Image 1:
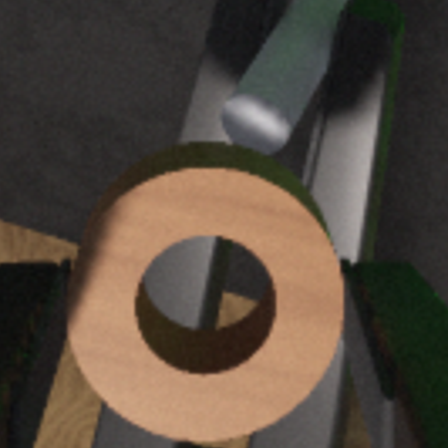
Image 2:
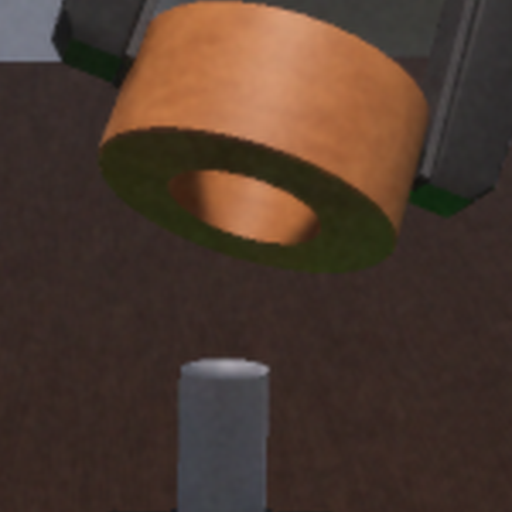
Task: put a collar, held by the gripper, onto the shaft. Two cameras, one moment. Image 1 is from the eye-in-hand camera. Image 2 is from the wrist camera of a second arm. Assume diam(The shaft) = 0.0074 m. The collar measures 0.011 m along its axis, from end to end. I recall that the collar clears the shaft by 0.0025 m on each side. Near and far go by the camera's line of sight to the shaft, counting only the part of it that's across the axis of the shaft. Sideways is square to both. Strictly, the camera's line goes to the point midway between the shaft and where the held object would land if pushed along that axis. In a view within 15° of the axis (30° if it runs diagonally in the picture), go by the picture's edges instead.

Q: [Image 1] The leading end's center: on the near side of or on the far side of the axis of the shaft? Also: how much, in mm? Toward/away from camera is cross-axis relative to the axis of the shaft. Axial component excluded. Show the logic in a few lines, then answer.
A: Image 1: leading end at (206, 265), shaft at (254, 124)
Image 2: leading end at (244, 208), shaft at (224, 369)
Let g be the gap along the axis, d the offset away from image 1's camera, and s the offset to the right in image 1
s ≈ 2.9 mm
In image 1 it looks 13.7 mm out along the axis: 0.64 g + 0.76 d - 0.01 s = 13.7
In image 2 it looks 12.3 mm out along the axis: 0.97 g - 0.22 d - 0.06 s = 12.3
Solving: g = 14.2 mm, d = 6.1 mm
So: Far side, 6.1 mm
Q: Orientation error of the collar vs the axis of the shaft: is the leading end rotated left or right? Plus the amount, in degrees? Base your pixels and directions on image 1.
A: Left, 8°
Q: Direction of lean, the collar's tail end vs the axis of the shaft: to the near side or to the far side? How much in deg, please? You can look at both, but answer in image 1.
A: Near side, 31°
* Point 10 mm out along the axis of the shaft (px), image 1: (219, 183)
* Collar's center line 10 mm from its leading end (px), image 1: (206, 301)
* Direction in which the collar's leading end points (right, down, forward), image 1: [-0.07, -0.05, 1.00]
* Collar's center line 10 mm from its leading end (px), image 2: (279, 98)
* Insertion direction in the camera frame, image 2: [-0.03, 1.00, 0.06]
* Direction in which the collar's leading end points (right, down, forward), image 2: [-0.26, 0.87, -0.42]
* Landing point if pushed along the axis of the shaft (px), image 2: (240, 388)
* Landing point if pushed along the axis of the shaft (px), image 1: (256, 177)
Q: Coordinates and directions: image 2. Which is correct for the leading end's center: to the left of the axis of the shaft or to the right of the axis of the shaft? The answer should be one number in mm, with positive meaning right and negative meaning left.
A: 1.3
